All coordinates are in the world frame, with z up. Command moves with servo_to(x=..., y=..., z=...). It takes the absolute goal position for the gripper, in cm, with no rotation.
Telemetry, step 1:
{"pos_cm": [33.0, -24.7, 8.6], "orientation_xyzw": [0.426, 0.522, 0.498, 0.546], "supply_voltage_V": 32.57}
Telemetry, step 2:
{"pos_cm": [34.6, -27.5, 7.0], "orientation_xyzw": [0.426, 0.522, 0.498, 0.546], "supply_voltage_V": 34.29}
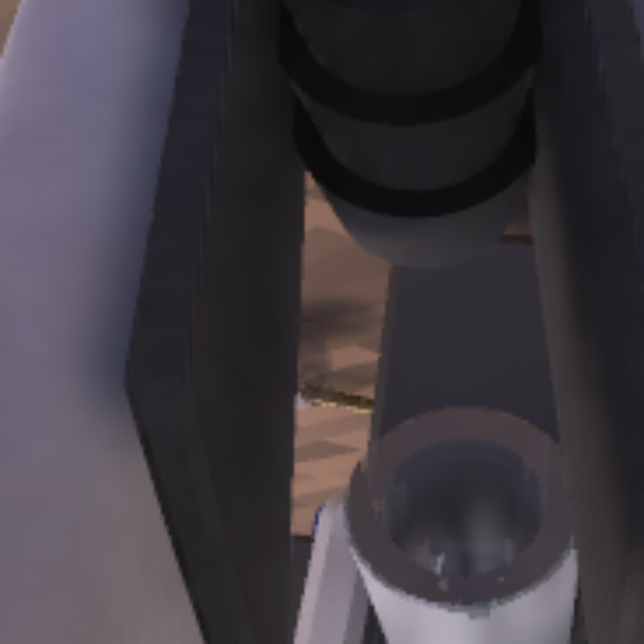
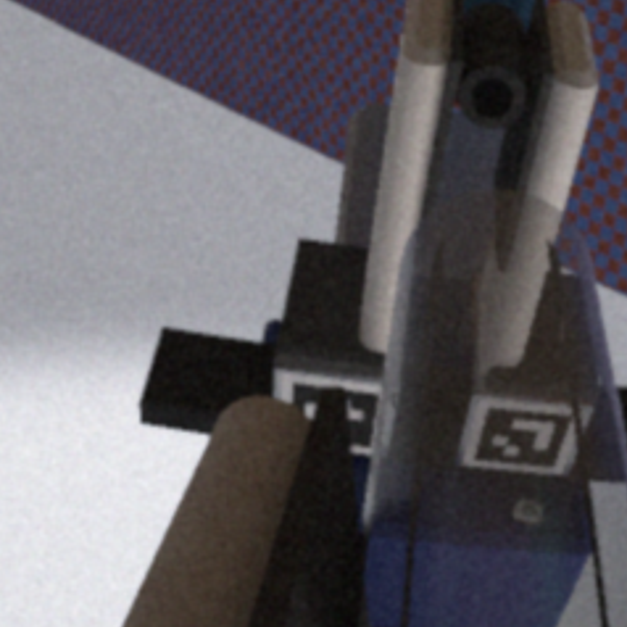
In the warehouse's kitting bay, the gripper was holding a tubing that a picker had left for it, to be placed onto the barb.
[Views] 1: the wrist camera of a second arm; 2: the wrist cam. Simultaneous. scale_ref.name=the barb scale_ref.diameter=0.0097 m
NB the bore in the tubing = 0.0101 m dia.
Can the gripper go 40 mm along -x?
servo_to(x=30.6, y=-27.5, z=7.0)
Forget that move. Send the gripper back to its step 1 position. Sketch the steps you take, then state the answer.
Now at [34.6, -27.5, 7.0]
Move by [-1.6, 2.8, 1.6]
x: 34.6 - 1.6 = 33.0
y: -27.5 + 2.8 = -24.7
z: 7.0 + 1.6 = 8.6
So: servo_to(x=33.0, y=-24.7, z=8.6)
